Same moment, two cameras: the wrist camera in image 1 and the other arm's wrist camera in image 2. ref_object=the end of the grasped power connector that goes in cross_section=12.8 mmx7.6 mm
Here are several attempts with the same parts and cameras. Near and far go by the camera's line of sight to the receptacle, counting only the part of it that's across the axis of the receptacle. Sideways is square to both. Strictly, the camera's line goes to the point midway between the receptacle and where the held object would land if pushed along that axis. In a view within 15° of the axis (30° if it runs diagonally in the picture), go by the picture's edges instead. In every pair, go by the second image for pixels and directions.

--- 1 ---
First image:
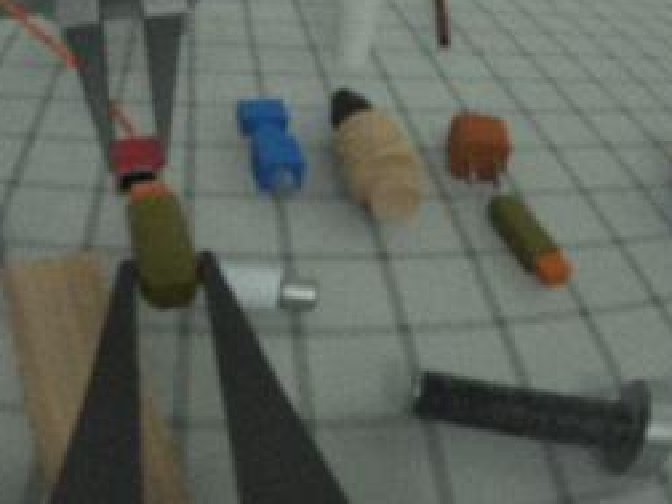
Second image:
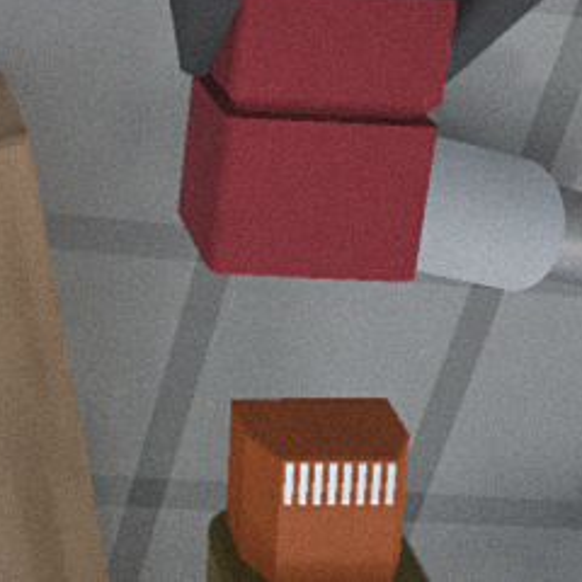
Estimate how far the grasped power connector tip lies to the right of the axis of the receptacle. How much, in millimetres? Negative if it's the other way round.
4.3
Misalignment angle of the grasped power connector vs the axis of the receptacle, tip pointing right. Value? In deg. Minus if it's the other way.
-3.8
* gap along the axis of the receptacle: 13.3 mm

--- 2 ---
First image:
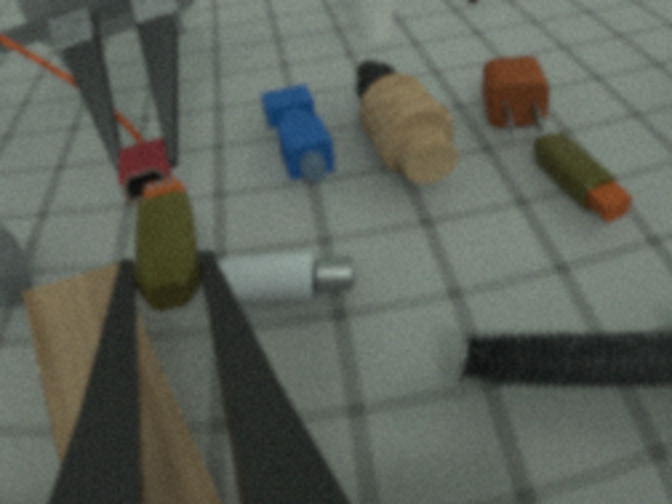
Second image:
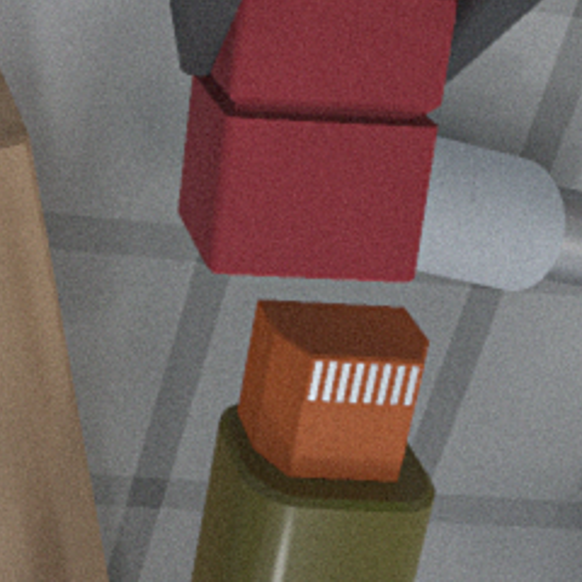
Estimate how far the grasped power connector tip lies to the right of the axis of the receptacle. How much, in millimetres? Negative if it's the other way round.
5.3
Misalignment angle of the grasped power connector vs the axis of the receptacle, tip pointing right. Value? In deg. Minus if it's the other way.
2.8
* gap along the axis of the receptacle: 7.0 mm

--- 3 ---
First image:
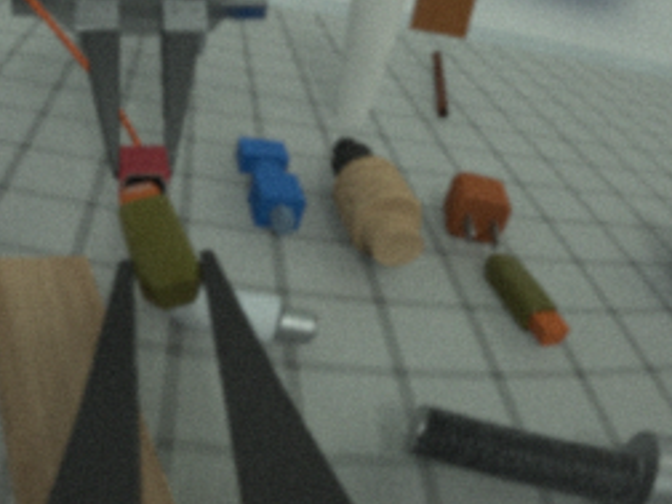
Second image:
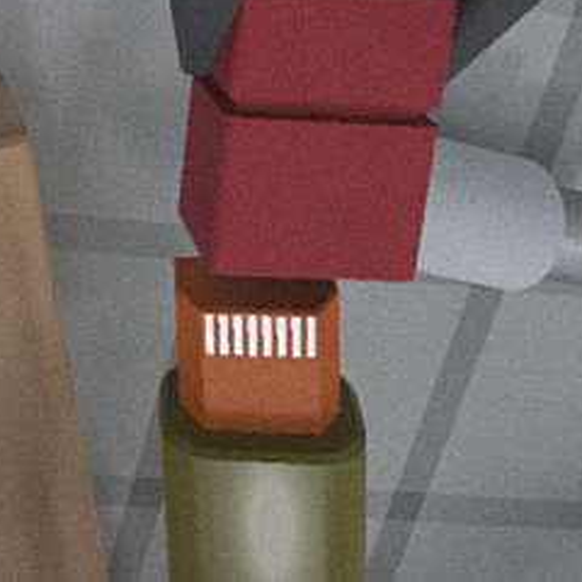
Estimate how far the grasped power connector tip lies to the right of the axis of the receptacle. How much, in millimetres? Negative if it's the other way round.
-2.3
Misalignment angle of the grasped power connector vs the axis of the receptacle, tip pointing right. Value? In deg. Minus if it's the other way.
-7.2
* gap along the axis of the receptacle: 3.8 mm

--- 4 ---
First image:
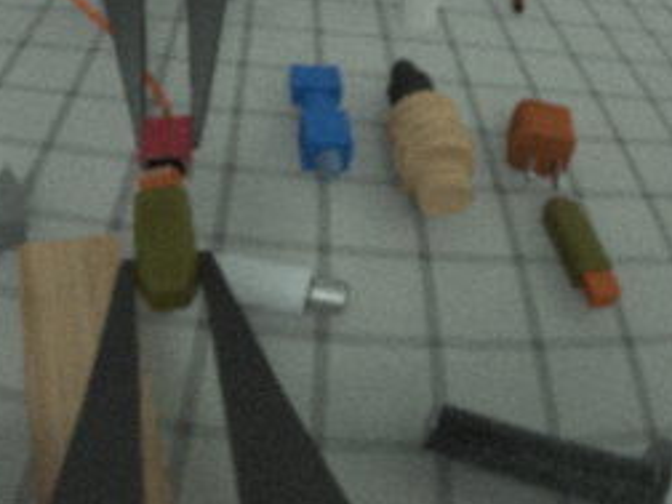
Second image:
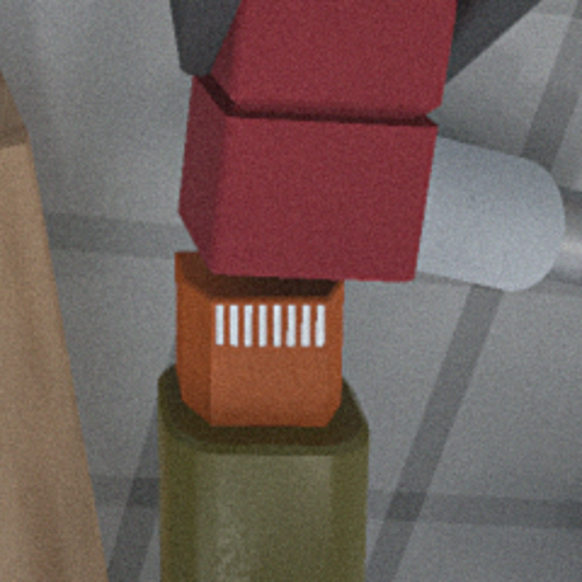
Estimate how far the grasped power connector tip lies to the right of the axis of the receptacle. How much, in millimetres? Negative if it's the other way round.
-1.9
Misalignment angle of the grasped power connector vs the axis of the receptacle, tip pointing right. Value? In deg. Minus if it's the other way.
-5.6
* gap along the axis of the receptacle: 3.0 mm

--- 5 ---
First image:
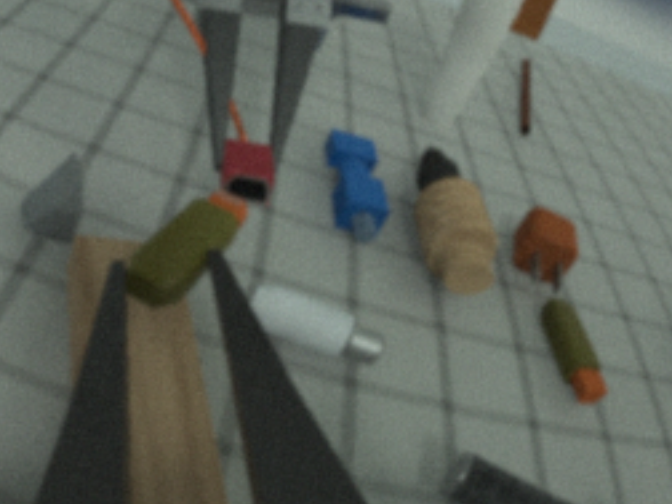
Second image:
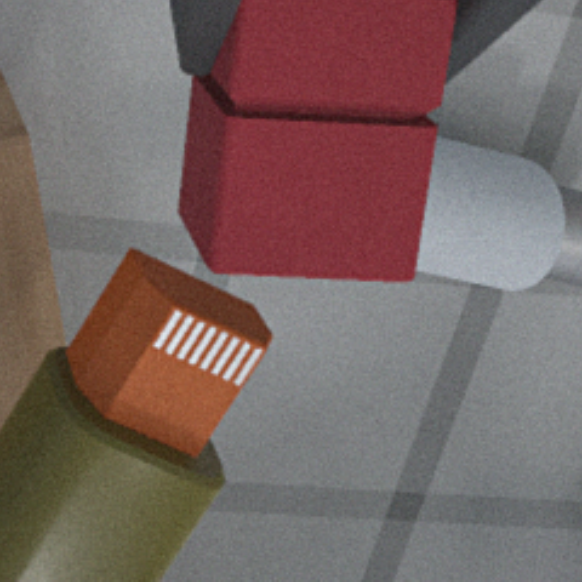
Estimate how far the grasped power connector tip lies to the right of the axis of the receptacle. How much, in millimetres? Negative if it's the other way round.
-5.8
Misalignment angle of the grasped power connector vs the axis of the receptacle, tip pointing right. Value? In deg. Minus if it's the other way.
23.5
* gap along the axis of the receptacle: 6.3 mm

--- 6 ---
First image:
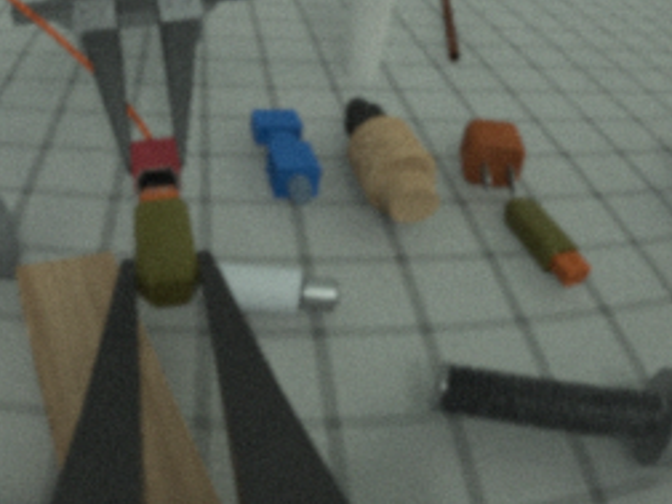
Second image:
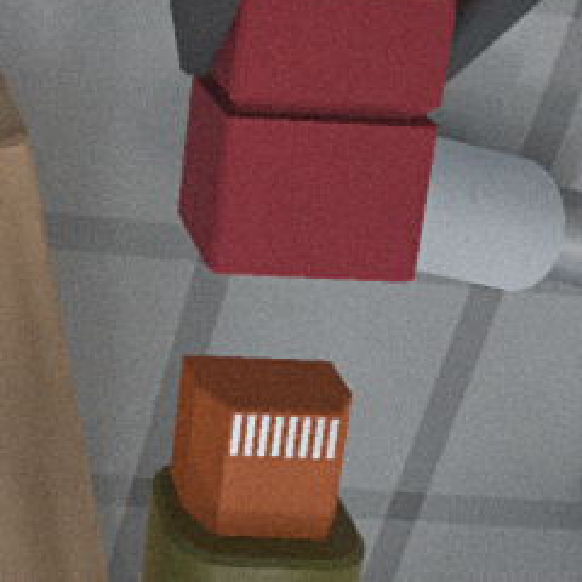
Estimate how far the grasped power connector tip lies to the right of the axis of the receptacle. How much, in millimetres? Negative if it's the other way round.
0.0
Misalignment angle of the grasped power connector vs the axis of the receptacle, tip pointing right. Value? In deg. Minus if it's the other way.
0.0
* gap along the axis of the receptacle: 12.0 mm
